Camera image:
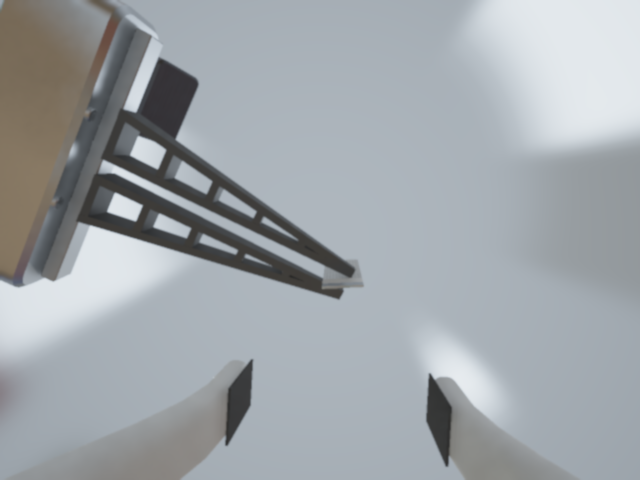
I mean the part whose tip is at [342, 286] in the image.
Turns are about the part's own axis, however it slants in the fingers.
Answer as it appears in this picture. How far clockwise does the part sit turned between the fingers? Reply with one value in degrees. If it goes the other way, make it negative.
-30
